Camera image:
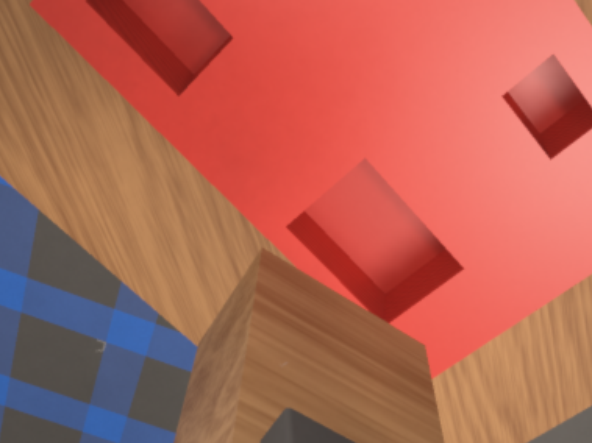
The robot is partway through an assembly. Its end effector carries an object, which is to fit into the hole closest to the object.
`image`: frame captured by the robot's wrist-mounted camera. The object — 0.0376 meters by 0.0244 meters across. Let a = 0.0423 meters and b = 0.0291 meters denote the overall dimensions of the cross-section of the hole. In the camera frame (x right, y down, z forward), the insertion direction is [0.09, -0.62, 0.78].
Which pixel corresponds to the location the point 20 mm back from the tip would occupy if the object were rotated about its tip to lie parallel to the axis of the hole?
(302, 405)
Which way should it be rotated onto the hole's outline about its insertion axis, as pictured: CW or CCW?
CW
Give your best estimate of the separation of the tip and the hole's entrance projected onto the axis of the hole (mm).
72.7 mm
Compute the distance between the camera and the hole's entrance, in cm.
23.1 cm
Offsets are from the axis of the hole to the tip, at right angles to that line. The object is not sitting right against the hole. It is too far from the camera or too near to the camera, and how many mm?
Too near to the camera, by 13.9 mm.
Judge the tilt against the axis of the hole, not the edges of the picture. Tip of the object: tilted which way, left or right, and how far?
4° to the left
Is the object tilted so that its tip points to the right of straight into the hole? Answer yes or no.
no
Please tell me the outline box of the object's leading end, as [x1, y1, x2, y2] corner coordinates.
[198, 247, 425, 428]
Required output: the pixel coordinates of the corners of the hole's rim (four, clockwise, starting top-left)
(285, 226), (365, 157), (464, 268), (384, 326)
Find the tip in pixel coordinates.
(311, 344)
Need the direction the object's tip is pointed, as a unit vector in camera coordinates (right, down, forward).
[0.02, -0.58, 0.81]
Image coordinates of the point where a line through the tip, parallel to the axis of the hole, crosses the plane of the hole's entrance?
(333, 196)
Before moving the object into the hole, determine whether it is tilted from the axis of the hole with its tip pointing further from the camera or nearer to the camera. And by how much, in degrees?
further, 3 degrees
